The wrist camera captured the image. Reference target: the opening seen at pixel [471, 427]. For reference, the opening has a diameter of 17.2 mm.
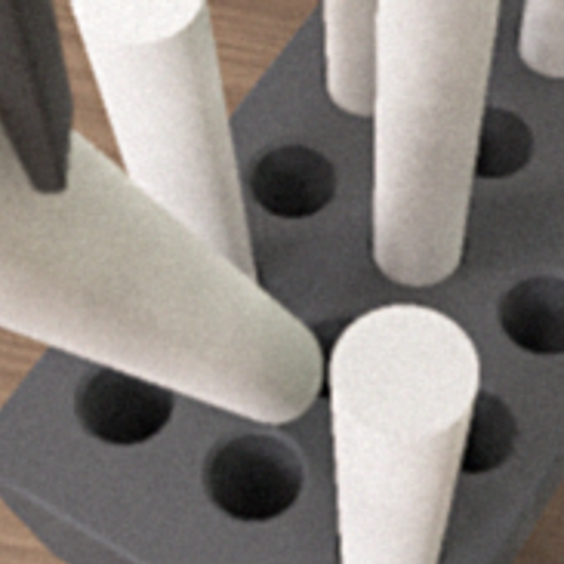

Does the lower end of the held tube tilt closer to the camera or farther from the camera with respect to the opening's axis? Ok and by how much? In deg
26° farther
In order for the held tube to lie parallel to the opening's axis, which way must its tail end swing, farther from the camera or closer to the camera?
farther
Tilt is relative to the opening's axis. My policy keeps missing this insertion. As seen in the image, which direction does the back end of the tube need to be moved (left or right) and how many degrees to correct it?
Right, 11 degrees
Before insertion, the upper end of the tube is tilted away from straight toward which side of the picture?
Left
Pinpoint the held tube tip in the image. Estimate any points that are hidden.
(275, 371)
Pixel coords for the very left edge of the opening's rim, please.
(423, 426)
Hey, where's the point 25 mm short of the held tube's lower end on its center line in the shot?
(219, 338)
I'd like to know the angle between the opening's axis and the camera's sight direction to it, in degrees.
32
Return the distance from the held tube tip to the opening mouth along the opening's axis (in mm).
12
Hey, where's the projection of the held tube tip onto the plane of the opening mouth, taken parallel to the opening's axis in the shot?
(283, 413)
